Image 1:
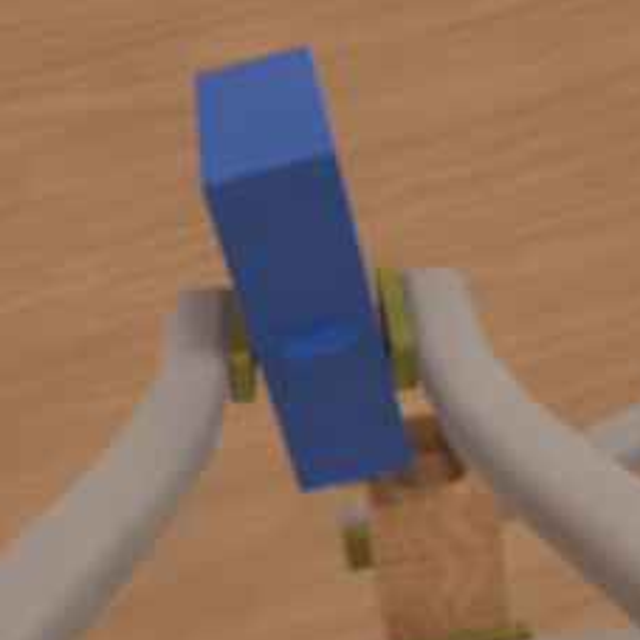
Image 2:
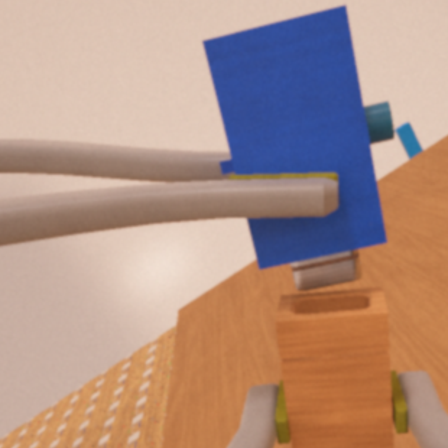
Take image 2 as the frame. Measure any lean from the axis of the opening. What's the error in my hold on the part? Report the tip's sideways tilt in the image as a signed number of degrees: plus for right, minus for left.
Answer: 7°

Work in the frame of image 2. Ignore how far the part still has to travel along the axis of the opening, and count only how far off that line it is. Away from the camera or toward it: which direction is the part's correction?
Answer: Toward the camera.

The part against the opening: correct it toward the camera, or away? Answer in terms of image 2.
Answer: toward the camera

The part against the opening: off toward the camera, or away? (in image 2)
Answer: away

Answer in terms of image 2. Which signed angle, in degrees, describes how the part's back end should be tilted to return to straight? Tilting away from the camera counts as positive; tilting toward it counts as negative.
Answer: -7°

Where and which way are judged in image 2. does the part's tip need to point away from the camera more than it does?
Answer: yes

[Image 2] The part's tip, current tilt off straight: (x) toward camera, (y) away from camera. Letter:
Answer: x
